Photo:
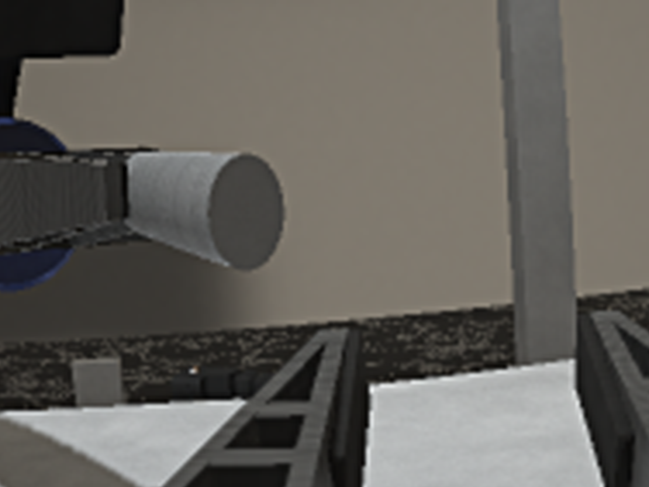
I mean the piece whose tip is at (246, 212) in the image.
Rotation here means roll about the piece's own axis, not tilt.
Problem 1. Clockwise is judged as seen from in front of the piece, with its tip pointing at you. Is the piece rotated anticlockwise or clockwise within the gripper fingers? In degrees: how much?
0 degrees

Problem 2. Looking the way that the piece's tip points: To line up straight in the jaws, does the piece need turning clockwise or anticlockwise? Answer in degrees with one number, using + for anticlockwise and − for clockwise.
0

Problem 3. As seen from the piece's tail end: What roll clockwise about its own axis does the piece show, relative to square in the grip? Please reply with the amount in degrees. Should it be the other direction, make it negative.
0

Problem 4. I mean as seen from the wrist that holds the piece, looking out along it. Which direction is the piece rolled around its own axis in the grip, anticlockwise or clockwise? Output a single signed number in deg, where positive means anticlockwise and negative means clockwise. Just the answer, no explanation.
0
